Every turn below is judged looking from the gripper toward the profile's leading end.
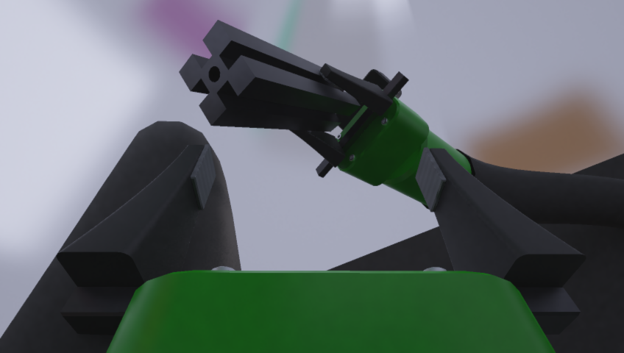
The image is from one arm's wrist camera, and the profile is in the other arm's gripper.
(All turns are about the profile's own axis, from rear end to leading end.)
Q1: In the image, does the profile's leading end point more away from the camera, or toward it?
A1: Toward
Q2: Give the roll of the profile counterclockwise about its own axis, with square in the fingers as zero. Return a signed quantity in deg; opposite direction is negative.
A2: 11
